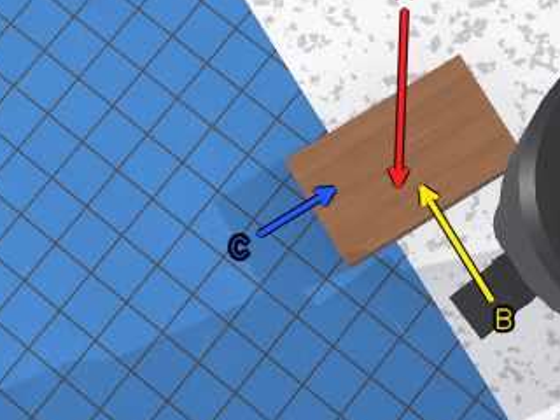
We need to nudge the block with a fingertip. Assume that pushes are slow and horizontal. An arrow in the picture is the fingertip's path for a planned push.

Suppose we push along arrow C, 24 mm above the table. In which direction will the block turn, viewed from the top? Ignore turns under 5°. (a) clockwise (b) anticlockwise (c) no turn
c
